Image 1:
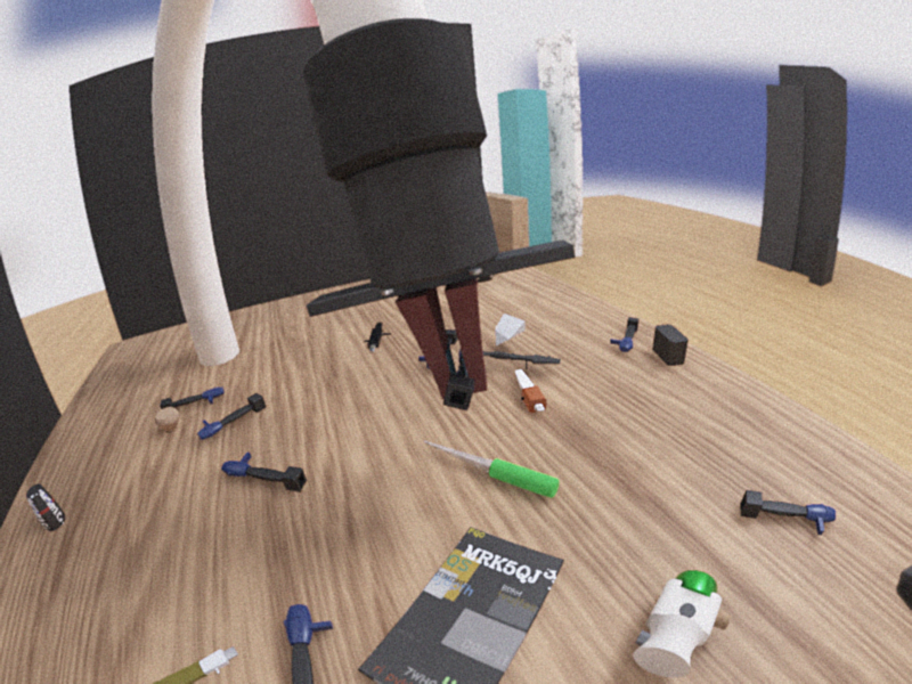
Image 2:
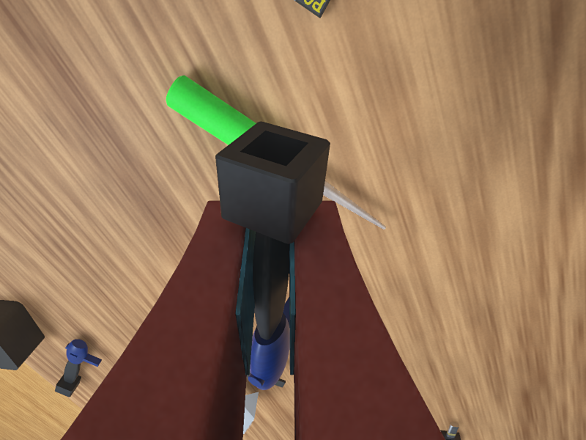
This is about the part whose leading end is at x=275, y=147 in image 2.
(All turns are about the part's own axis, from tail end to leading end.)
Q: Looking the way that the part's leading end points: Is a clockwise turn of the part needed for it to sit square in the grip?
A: Yes
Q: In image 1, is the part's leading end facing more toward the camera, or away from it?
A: Toward
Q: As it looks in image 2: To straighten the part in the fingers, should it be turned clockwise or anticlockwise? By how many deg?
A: 27° anticlockwise
